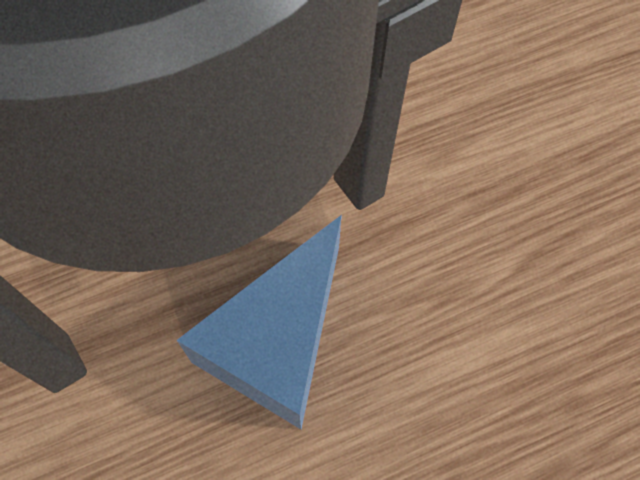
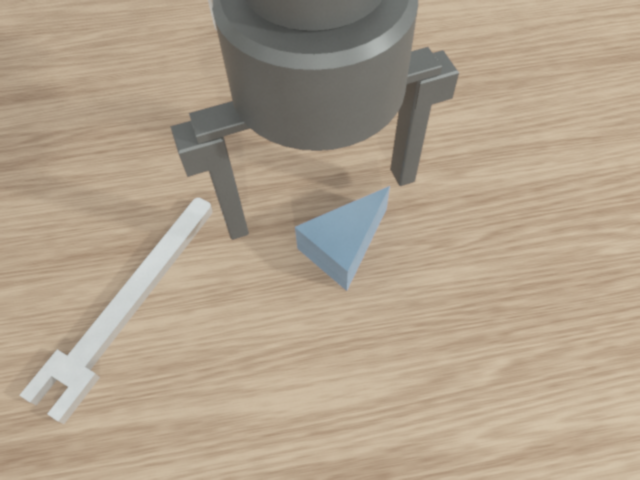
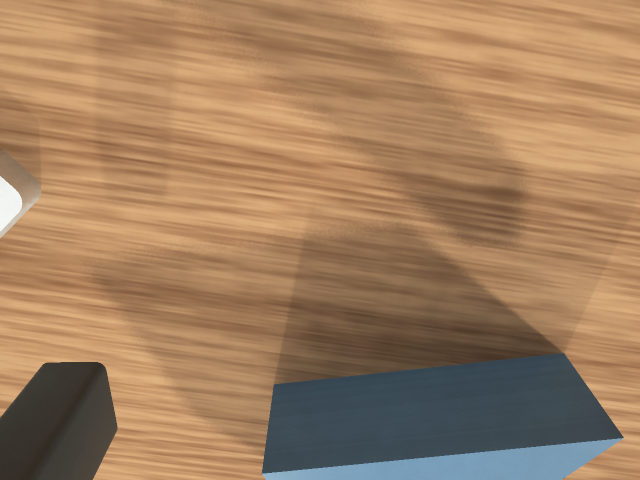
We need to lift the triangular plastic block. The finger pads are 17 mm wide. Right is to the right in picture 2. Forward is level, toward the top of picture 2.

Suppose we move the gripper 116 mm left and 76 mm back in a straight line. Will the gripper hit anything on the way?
Yes
